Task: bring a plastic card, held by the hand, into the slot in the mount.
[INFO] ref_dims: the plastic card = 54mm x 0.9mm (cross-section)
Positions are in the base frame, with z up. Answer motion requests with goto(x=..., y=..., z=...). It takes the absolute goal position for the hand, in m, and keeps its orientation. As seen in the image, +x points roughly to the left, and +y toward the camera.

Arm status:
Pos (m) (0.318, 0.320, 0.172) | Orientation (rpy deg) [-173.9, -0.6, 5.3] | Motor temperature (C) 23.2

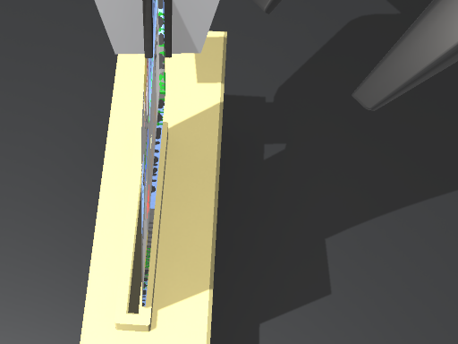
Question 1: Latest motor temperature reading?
23.2 C
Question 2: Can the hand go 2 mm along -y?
goto(x=0.318, y=0.318, z=0.172)
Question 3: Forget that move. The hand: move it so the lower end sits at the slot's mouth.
goto(x=0.318, y=0.320, z=0.170)
